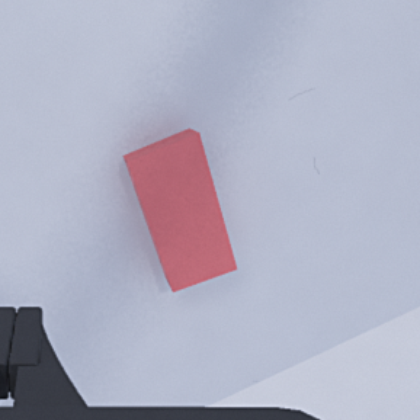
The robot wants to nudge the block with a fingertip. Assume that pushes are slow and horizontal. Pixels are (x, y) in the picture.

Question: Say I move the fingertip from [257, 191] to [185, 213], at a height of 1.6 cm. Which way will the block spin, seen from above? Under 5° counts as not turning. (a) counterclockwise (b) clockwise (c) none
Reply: c

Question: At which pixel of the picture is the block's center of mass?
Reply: [180, 213]

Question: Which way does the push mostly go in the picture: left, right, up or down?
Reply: left
